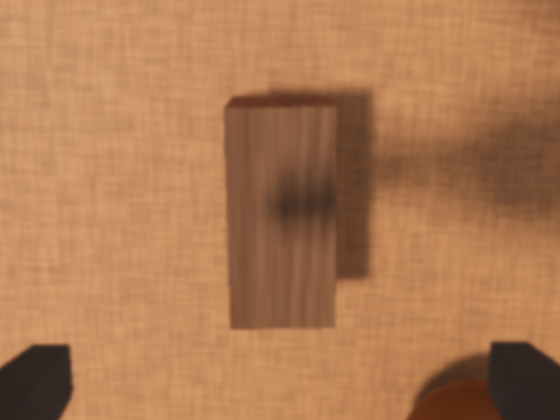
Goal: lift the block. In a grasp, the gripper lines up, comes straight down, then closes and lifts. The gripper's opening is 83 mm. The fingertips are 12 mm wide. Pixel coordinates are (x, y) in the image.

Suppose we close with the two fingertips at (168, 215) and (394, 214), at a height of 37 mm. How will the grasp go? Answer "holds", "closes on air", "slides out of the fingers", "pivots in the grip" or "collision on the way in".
holds
